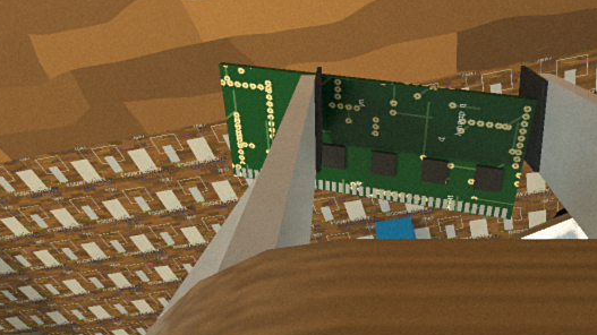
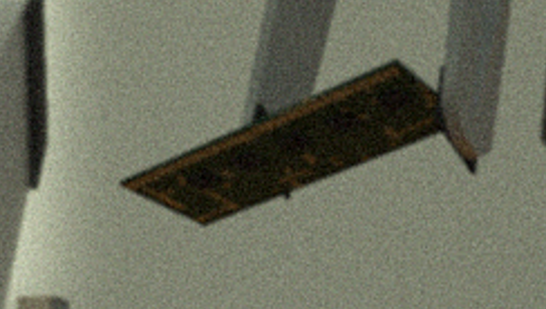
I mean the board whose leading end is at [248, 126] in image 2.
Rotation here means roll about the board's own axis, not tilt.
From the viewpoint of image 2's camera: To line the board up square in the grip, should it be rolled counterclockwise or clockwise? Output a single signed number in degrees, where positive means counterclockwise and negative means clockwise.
-13
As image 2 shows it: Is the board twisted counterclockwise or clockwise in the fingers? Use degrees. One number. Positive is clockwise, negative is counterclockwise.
-13
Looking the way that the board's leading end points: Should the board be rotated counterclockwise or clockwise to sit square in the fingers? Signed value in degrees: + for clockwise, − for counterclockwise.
-13
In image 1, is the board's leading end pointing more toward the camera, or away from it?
Away
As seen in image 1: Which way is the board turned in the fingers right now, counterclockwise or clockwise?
Clockwise
